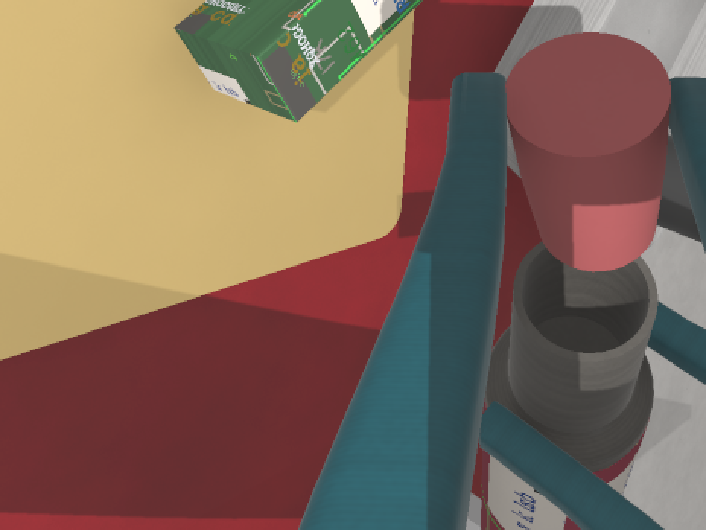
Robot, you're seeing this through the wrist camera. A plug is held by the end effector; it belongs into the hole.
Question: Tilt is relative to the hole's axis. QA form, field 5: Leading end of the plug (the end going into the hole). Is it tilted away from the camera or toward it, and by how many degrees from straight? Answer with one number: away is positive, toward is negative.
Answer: -2°
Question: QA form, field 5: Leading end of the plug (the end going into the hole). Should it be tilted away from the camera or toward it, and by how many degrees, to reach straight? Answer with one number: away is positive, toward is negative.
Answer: 2°
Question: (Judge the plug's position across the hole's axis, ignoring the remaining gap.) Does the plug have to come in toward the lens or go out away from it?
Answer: in
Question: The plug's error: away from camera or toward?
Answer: Away from the camera.
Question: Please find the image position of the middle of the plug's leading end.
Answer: [597, 220]
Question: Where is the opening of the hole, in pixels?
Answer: [585, 293]
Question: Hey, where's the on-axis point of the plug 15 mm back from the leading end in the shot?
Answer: [591, 152]
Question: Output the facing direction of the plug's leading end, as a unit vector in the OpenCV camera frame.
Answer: [0.12, 0.67, 0.73]
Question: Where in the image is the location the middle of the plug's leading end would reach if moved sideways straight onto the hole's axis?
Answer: [596, 232]
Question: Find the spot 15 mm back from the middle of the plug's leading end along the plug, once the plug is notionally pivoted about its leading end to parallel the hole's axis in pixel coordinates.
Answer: [608, 157]
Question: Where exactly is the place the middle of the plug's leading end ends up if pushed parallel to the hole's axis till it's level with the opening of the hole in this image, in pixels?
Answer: [586, 281]
